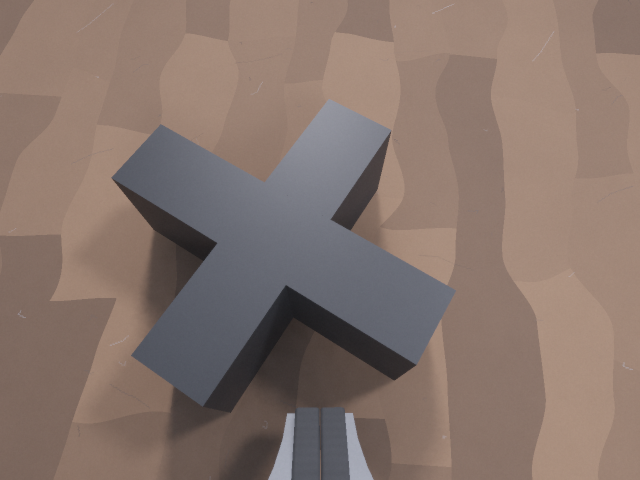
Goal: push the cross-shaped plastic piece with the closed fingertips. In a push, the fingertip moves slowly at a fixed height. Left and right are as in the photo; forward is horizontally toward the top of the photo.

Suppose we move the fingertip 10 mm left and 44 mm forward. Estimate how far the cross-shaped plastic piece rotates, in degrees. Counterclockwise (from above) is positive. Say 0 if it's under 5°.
0

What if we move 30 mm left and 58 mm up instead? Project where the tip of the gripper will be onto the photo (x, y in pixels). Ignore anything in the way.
(109, 415)
